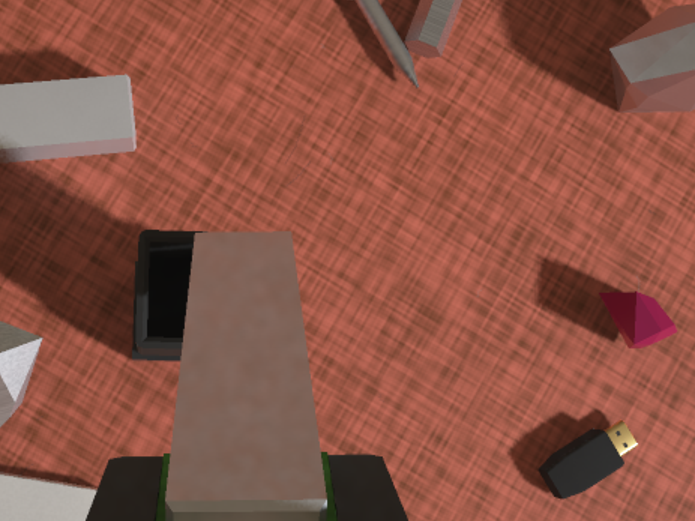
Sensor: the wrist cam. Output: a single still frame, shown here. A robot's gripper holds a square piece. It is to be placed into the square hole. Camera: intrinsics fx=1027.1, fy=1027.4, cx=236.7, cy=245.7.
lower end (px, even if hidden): (243,274)
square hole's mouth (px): (196,289)
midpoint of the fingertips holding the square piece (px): (245,472)
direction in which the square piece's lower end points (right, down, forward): [0.00, -0.37, 0.93]

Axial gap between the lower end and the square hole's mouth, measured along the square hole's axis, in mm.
Unclear when looking along the axis: about 2 to 23 mm. A look from the side would settle it.
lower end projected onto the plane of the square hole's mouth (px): (238,279)

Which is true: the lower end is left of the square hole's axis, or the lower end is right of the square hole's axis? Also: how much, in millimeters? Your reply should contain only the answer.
8 mm right

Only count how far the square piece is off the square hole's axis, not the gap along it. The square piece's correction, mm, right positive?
-8 mm

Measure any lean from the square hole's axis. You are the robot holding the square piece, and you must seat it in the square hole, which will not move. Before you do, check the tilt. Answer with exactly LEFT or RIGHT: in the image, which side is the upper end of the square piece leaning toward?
LEFT

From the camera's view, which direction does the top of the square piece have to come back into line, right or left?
Right

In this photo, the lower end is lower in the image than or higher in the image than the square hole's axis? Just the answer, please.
higher

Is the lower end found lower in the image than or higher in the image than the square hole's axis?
higher

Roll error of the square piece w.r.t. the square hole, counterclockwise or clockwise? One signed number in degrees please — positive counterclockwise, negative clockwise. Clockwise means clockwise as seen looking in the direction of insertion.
+3

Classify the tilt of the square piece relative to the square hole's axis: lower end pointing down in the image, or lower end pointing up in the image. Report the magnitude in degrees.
29° up

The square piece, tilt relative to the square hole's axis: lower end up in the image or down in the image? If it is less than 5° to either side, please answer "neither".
up
